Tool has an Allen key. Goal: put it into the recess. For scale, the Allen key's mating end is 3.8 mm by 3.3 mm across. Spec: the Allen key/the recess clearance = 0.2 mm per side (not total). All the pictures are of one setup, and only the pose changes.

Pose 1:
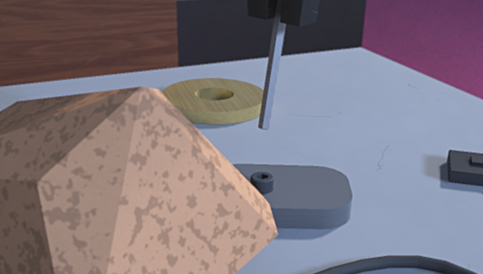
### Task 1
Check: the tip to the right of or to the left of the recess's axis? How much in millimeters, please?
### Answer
Left, 0.1 mm
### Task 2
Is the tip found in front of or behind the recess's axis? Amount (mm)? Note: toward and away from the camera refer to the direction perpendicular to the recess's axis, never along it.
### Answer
In front, 0.1 mm

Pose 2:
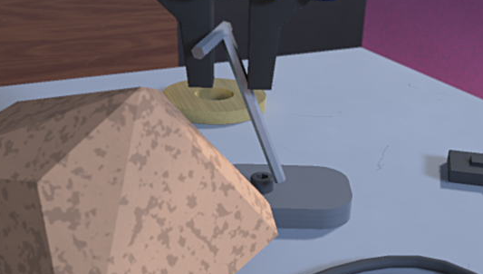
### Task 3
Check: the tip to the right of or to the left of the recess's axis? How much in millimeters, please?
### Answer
Right, 6.1 mm
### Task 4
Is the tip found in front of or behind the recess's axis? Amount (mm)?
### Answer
In front, 5.7 mm

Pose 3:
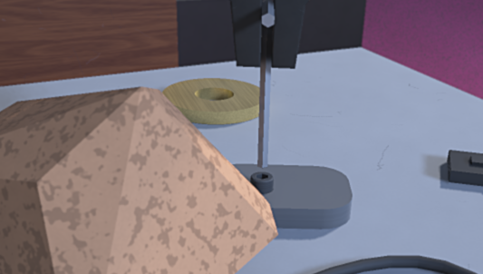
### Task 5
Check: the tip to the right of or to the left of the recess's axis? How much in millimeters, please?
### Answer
0.0 mm
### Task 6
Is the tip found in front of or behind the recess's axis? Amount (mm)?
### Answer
0.0 mm

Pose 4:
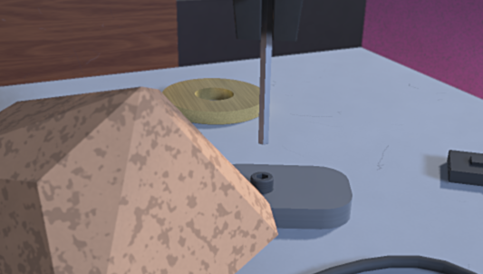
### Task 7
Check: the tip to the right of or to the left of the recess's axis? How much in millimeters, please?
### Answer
0.0 mm
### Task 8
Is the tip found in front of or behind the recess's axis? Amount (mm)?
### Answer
0.0 mm

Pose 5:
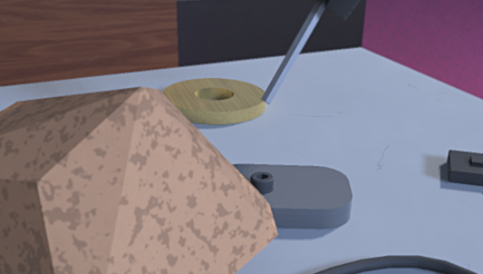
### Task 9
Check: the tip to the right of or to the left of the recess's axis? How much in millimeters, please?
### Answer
Right, 0.2 mm
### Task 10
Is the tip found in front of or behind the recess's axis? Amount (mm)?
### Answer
Behind, 5.3 mm

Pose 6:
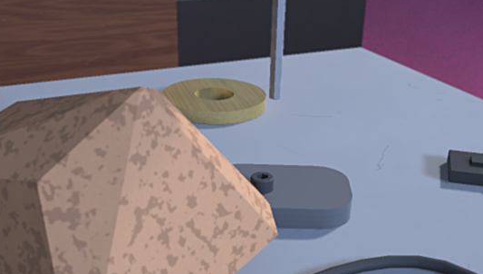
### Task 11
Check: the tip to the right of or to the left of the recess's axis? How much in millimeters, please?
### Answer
Right, 3.1 mm
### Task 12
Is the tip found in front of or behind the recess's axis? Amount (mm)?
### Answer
In front, 6.0 mm

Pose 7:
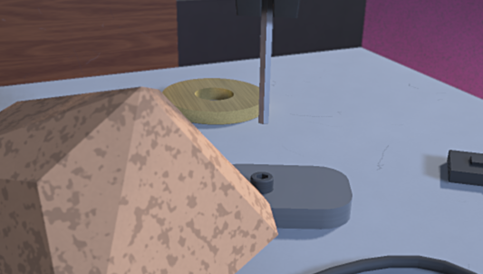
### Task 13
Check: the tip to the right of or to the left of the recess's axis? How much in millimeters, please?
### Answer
Left, 0.1 mm
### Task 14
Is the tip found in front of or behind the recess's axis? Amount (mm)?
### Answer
Behind, 2.0 mm

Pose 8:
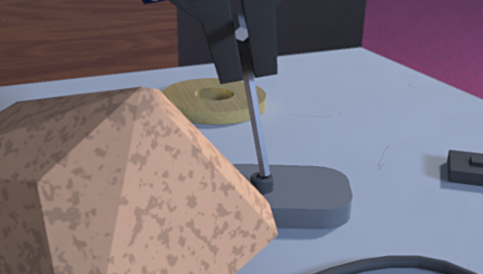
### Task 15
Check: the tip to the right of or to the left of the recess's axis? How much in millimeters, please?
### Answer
Right, 1.0 mm
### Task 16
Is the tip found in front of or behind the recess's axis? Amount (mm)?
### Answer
Behind, 0.4 mm
